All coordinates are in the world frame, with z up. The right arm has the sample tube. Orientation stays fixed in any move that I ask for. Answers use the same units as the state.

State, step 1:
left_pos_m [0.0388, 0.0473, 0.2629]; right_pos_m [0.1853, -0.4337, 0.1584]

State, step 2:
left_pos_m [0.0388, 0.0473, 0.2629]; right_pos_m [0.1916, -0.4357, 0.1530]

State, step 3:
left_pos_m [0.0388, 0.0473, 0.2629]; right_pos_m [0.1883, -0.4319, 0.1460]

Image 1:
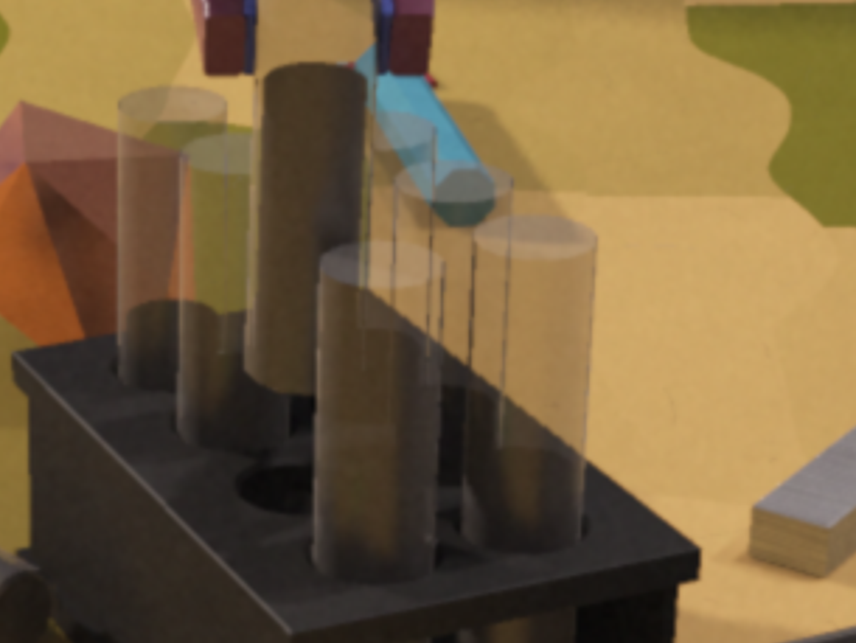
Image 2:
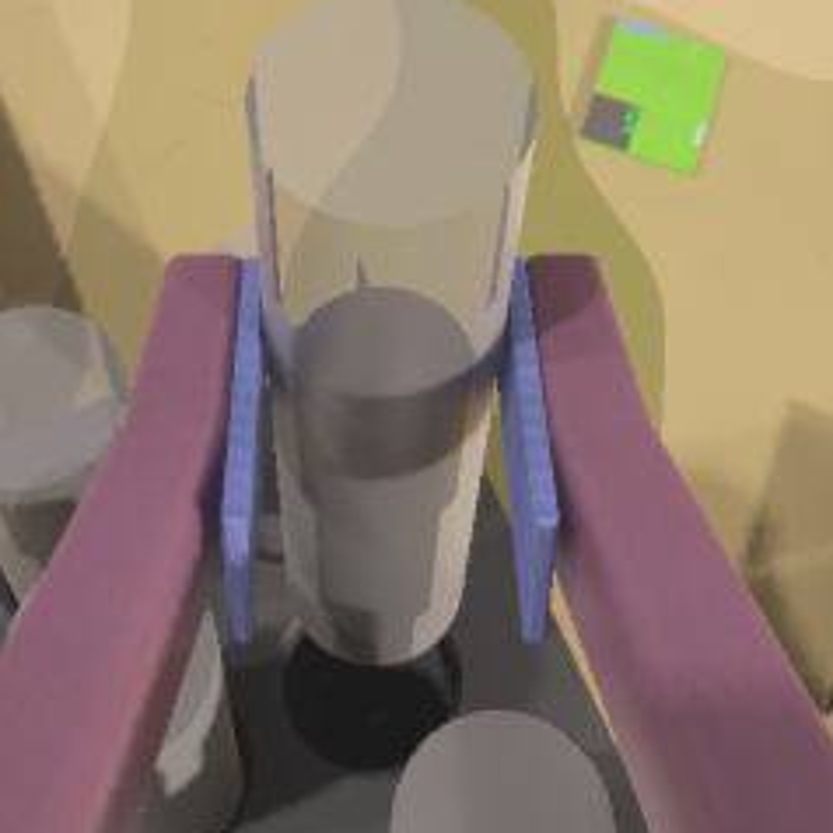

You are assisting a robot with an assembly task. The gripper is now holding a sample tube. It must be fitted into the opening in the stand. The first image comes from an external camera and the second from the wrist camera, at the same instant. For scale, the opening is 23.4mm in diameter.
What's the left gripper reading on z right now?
0.2629
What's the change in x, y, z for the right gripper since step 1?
[0.0030, 0.0018, -0.0124]
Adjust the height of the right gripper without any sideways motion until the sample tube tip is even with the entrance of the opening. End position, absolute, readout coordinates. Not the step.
[0.1883, -0.4319, 0.1196]
